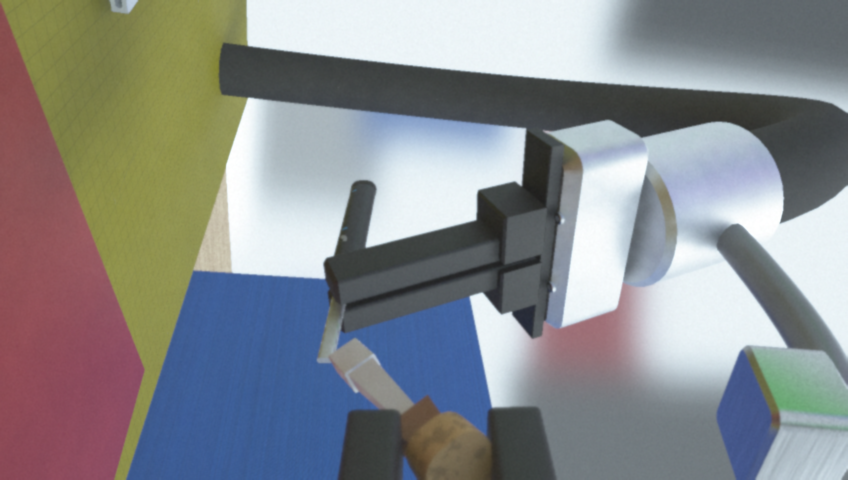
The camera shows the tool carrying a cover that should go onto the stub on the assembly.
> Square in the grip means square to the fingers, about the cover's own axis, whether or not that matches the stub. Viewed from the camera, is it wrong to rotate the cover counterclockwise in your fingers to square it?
Yes
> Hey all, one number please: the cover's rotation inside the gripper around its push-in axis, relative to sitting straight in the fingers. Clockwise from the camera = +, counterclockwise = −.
-26°
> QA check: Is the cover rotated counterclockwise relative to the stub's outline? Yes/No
Yes
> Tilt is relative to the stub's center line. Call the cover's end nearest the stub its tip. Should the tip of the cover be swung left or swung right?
It should be swung right.
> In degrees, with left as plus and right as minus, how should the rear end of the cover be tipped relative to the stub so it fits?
+21°
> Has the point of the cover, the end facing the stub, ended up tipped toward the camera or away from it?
Away from it
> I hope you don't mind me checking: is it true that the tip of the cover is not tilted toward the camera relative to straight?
Yes
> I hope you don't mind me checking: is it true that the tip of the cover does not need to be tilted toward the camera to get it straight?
No
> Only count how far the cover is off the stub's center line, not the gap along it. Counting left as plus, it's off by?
-6.3 mm
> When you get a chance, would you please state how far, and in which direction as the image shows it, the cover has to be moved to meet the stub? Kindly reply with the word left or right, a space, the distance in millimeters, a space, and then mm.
left 6.3 mm
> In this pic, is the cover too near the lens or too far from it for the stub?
Too near
